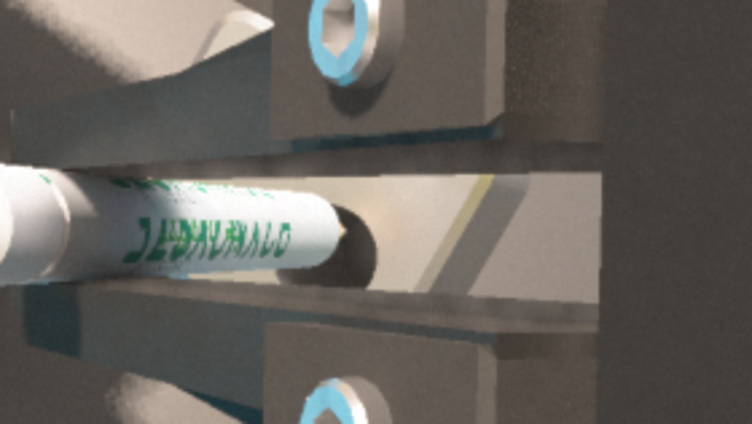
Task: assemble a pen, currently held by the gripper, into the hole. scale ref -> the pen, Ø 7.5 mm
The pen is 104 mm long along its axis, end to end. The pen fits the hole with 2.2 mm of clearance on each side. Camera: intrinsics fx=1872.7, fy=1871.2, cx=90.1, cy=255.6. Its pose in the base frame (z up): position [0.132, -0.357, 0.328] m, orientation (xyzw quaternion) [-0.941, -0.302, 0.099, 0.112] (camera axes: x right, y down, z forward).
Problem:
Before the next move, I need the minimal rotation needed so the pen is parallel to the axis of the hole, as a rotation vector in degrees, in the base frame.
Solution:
[-1, 2, 1]
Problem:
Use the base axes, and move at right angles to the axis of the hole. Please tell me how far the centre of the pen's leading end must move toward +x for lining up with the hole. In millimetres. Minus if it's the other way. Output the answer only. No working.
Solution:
-0.8
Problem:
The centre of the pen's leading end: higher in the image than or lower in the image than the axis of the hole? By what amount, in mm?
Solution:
2.8 mm higher
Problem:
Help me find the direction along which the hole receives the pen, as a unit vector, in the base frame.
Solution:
[0.00, 0.33, -0.94]
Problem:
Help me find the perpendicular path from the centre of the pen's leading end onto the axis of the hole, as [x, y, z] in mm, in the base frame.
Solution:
[-0.8, -3.7, -1.3]
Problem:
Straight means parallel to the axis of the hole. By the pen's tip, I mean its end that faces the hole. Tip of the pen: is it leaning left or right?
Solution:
Right.
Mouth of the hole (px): [324, 256]
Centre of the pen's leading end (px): [341, 231]
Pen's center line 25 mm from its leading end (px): [284, 230]
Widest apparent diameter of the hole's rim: 106 px
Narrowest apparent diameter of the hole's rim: 104 px
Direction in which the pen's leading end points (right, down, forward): [0.35, -0.01, 0.94]
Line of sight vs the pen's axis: 13°
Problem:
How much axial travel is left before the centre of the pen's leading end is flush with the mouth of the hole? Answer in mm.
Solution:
Unclear when looking along the axis: about 0 to 9 mm. A side view would help.
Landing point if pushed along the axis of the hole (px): [348, 231]
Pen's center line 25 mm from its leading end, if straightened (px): [294, 230]
